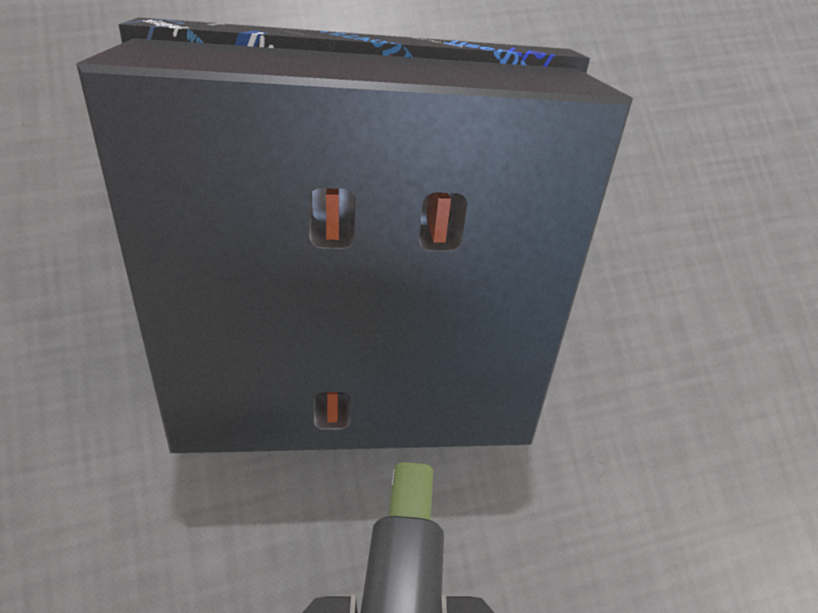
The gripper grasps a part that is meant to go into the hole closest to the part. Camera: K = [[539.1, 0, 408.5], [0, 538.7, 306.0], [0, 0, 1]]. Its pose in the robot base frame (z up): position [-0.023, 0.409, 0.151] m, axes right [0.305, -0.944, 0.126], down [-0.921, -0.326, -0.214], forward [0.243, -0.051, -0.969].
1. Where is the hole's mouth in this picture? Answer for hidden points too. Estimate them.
(332, 411)

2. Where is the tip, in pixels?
(413, 478)

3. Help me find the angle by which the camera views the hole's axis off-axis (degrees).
44°

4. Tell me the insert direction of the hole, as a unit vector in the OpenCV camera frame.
[-0.10, -0.55, 0.83]

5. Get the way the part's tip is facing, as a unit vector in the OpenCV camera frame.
[0.09, -0.63, 0.77]

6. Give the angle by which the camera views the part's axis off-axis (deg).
57°

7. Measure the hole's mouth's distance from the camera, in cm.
12.1 cm

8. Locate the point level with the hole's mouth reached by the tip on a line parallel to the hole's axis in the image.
(403, 402)

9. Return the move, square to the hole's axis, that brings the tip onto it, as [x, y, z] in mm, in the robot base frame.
[-6.6, 14.2, -1.6]

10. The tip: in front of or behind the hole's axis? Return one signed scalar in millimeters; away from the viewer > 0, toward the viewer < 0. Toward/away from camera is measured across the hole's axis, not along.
-1.1

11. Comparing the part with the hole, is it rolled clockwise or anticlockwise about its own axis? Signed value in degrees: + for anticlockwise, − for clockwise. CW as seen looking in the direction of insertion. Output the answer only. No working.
4

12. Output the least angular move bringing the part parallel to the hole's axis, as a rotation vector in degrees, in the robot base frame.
[5, 9, 7]

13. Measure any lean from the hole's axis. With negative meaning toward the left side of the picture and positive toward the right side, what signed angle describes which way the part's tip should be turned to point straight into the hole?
-11°

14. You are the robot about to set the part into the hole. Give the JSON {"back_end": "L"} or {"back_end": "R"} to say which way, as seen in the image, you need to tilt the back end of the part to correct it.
{"back_end": "R"}

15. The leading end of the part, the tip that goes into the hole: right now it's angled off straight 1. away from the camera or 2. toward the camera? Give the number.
2

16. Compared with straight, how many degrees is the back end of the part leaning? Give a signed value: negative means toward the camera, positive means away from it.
+6°

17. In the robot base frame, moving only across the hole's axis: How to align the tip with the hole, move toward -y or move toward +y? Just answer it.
+y
